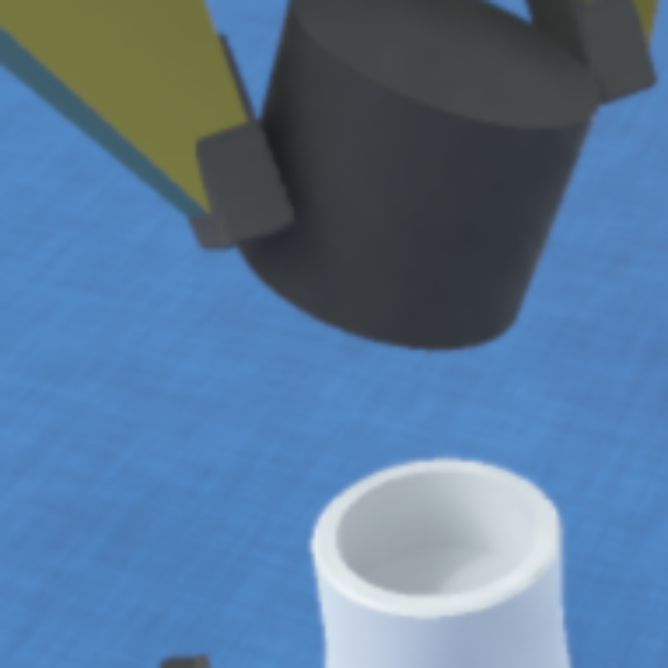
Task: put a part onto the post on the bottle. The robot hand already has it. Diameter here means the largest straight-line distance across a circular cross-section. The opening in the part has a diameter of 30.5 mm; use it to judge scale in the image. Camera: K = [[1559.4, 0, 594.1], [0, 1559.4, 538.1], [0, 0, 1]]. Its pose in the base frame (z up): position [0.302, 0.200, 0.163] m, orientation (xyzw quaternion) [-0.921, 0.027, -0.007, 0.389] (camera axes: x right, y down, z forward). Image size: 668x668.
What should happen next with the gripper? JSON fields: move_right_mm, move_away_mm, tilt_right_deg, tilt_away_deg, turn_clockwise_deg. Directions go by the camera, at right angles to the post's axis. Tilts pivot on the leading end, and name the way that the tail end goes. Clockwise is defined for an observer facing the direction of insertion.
{"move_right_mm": 3.8, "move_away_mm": -19.8, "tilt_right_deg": -20, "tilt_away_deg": 2, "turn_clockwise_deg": 0}

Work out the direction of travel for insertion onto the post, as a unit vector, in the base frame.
[-0.01, -0.09, -1.00]

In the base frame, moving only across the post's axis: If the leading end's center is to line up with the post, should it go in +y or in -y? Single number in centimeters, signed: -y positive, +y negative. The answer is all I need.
1.93

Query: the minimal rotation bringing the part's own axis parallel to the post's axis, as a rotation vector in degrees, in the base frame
[0, -20, 2]

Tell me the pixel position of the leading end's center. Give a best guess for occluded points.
(380, 264)

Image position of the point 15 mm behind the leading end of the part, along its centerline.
(416, 150)

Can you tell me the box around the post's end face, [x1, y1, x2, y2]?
[318, 460, 555, 609]

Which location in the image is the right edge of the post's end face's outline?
(554, 519)

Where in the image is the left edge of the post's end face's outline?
(317, 541)

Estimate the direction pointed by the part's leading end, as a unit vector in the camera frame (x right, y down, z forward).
[-0.35, 0.74, 0.58]

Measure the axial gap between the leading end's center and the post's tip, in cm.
2.43

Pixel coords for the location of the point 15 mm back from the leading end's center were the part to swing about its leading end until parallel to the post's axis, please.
(368, 143)

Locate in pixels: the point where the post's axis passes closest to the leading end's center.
(422, 352)

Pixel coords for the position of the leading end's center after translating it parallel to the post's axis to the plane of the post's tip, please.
(396, 435)
